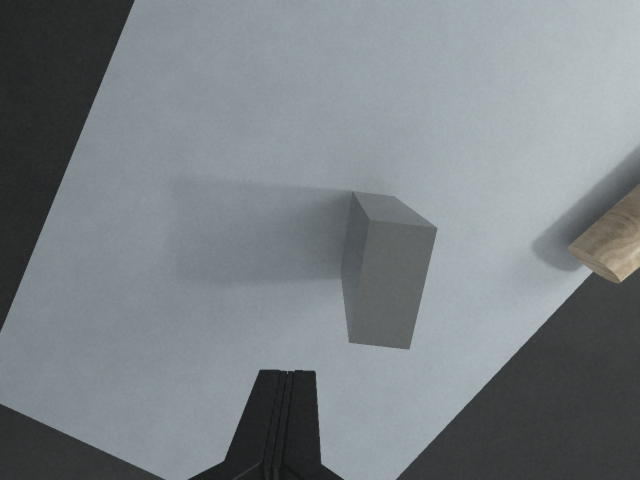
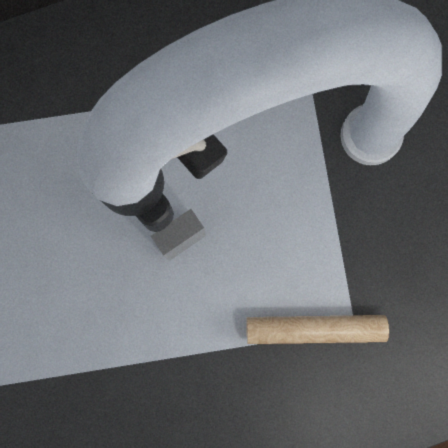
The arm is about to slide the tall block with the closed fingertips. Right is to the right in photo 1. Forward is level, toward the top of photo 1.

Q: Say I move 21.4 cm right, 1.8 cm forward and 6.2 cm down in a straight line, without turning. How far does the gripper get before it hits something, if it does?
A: All the way
